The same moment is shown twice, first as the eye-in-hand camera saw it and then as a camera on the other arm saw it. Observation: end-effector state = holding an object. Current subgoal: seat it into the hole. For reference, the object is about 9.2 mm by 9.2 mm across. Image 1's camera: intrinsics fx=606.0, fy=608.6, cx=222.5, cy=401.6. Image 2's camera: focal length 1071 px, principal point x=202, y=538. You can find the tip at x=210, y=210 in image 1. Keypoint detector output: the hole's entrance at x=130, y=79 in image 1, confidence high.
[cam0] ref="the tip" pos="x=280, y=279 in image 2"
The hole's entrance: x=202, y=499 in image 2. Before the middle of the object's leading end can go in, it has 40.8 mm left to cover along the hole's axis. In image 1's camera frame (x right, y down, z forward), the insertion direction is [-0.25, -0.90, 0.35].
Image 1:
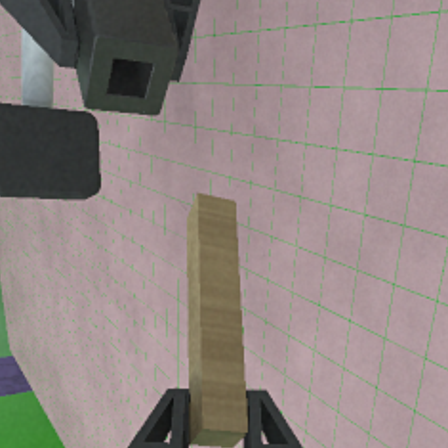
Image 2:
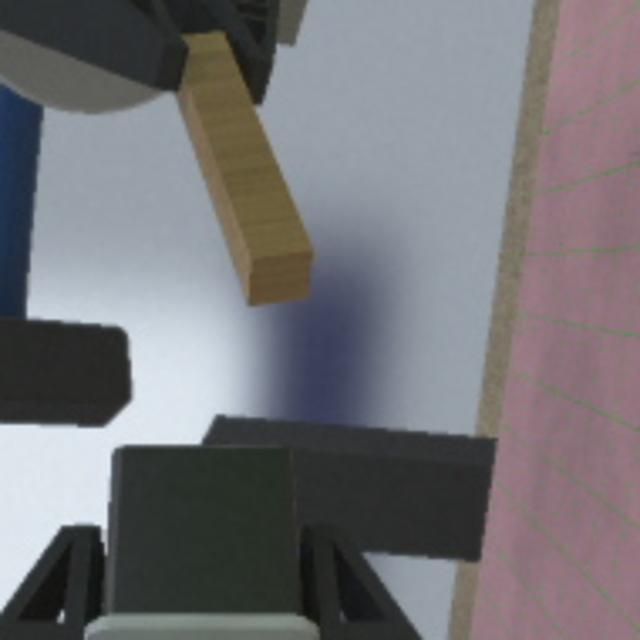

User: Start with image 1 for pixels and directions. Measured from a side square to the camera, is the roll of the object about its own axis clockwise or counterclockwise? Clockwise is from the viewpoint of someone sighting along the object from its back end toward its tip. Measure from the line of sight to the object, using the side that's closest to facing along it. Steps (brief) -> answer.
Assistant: Across its tip, its midline runs from x=192, y=206 to x=229, y=214
Square to the camera, that would run from x=191, y=210 to x=230, y=209
So it's rolled about 19° clockwise
So: clockwise

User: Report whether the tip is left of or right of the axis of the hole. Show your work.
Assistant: Tip at x=210, y=210, hole at x=130, y=79
Gap along the axis ≈ 40.8 mm
Pushed straight in, it lands at x=172, y=84
Its miss has a component of 39.5 px right
Scale that way ≈ 3.93 px/mm
Offset = 39.5 / 3.93 = 10.1 mm
So: right

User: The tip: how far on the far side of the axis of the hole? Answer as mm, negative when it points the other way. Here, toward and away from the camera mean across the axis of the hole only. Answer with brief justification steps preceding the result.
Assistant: Image 1: tip at x=210, y=210, hole at x=130, y=79
Image 2: tip at x=280, y=279, hole at x=202, y=499
Let g be the gap along the axis, d the offset away from image 1's camera, and s the offset to the right in image 1
s ≈ 10.1 mm
In image 1 it looks 30.0 mm out along the axis: 0.65 g + 0.76 d - 0.03 s = 30.0
In image 2 it looks 11.3 mm across the axis (right is positive): 0.46 d + 0.89 s = 11.3
Solving: g = 40.7 mm, d = 5.0 mm
So: 5.0

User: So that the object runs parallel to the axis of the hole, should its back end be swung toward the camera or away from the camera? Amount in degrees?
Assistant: away, 4°

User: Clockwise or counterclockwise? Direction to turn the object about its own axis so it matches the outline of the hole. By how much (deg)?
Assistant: clockwise, 1°

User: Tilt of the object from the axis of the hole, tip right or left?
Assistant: right

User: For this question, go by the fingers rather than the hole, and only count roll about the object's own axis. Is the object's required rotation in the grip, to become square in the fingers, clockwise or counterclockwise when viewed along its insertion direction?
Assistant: Counterclockwise
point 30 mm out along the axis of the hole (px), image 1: x=155, y=171
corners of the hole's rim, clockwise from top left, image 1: x=114, y=58, x=154, y=64, x=145, y=98, x=107, y=94
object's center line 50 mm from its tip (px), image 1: x=217, y=406
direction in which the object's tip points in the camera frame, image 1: [-0.03, -0.91, 0.40]
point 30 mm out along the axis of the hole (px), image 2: x=202, y=330
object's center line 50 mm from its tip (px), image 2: x=205, y=81
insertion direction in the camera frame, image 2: [0.00, 0.80, -0.59]
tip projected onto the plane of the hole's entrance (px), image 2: x=294, y=500

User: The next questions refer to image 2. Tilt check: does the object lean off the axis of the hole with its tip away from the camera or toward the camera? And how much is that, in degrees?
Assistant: away, 3°
